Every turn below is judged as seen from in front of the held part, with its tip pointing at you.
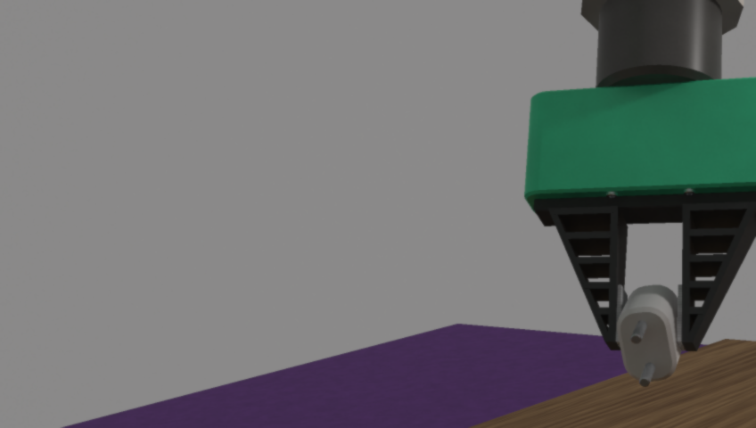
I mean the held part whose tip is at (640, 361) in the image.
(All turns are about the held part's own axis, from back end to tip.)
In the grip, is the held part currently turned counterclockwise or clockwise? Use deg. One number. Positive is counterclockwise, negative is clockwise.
6
